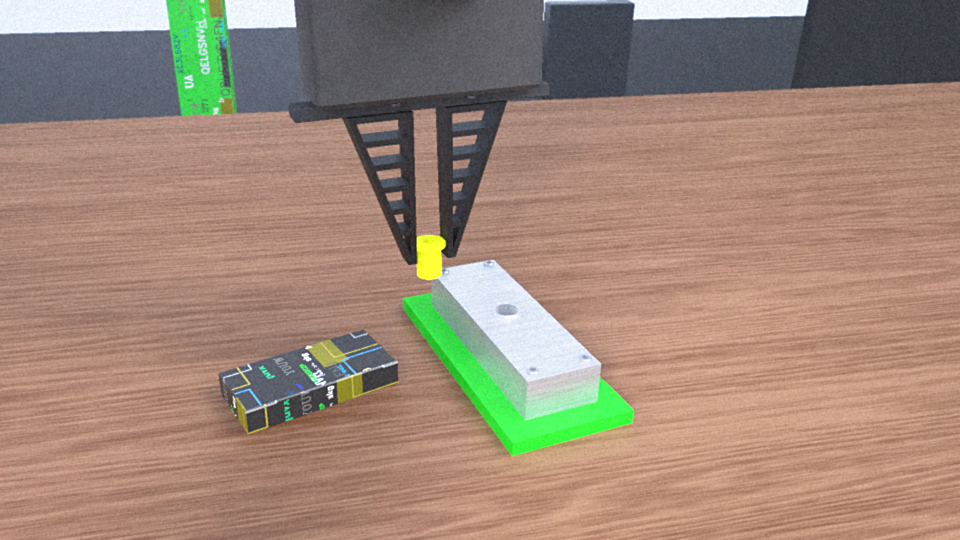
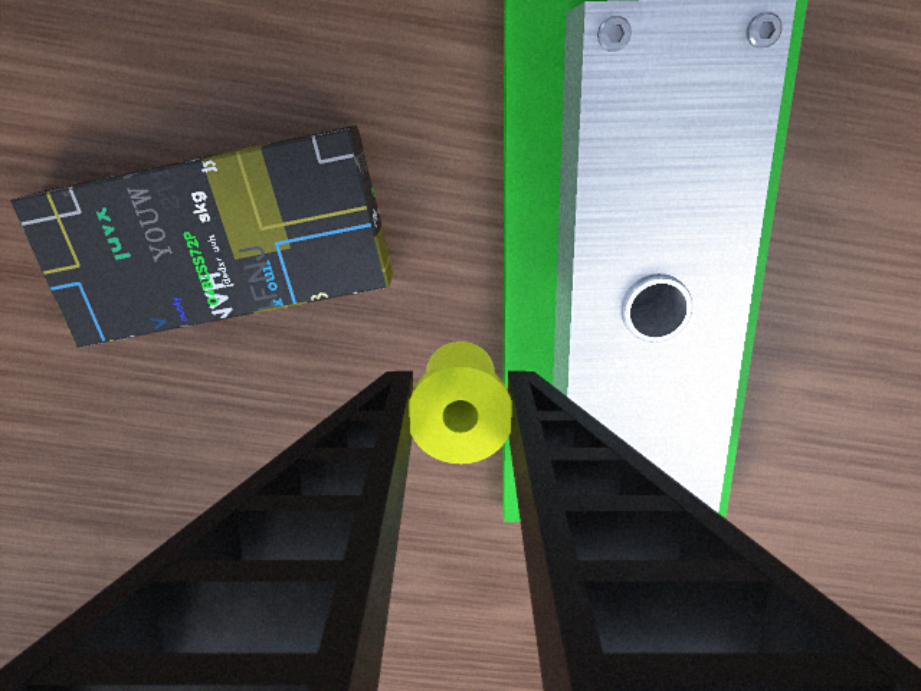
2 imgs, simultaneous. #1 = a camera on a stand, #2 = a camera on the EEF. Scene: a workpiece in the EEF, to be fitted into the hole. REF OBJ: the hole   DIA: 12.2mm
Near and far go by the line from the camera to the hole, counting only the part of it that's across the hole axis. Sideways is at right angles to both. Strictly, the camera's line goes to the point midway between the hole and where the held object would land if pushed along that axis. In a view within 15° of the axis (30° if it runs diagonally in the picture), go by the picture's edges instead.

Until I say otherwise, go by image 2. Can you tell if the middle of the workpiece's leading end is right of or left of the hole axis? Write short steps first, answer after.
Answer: Leading end at (460, 373), hole at (658, 310)
Gap along the axis ≈ 28.8 mm
Pushed straight in, it lands at (458, 317)
Its miss has a component of 184.5 px left
Scale that way ≈ 4.74 px/mm
Offset = 184.5 / 4.74 = 38.9 mm
Final answer: Left
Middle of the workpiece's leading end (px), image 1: (429, 274)
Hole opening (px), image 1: (506, 309)
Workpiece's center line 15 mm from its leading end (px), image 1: (428, 245)
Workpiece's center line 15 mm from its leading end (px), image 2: (460, 411)
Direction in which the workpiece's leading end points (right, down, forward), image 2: [0.00, -0.34, 0.94]
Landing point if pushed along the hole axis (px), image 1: (429, 325)
